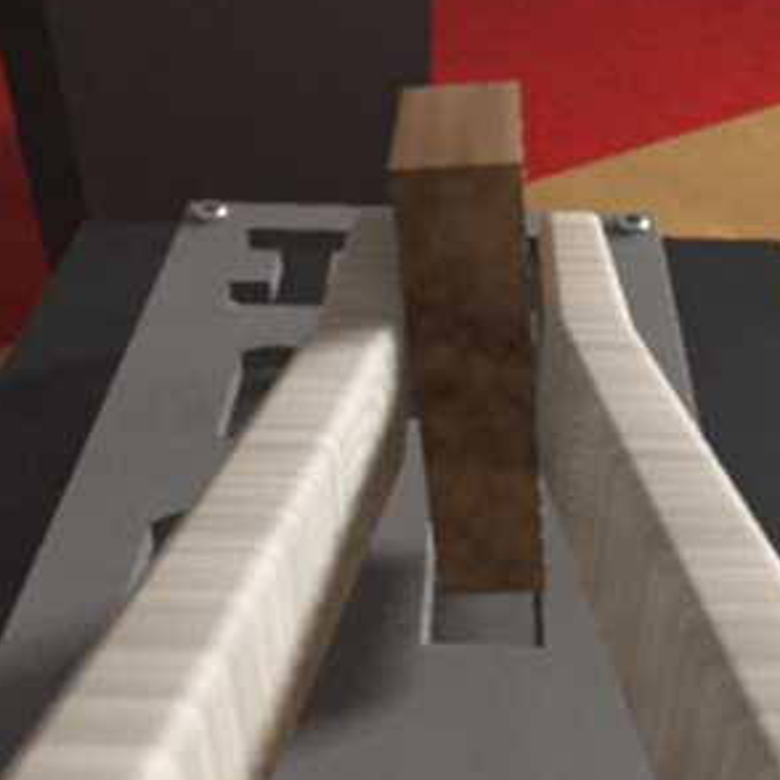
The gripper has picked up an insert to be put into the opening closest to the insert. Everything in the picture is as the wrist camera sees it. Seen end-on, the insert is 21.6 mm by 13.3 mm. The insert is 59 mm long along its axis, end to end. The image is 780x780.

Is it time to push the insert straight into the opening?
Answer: No. Tilt the insert's tail end 5.2° right and 3.9° towards the camera, pivoting on its leading end. Shift the insert 1.0 mm left. Then slide it straight in.
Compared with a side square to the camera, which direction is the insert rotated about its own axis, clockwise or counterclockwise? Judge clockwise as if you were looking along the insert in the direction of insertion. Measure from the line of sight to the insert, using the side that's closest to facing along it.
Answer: clockwise
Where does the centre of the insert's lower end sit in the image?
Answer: (492, 532)
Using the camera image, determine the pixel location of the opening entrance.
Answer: (483, 572)
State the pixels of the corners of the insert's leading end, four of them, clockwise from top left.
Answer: (445, 479), (540, 475), (546, 591), (439, 595)
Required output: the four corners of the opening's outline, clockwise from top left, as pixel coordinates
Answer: (436, 510), (533, 512), (537, 642), (427, 639)
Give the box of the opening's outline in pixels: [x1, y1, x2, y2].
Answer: [427, 510, 537, 642]
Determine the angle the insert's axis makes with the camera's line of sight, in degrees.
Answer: 46.6
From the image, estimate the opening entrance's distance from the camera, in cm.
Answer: 16.3 cm
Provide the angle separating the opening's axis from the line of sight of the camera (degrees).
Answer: 40.6
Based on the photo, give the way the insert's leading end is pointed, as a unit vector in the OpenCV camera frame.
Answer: [0.07, 0.87, 0.49]
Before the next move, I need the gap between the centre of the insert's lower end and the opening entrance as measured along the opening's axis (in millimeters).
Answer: 8.3
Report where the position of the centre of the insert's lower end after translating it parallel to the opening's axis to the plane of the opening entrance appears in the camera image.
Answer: (491, 574)
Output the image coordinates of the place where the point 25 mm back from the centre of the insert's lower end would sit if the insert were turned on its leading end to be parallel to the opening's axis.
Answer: (498, 387)
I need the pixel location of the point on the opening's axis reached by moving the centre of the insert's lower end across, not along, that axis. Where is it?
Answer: (484, 530)
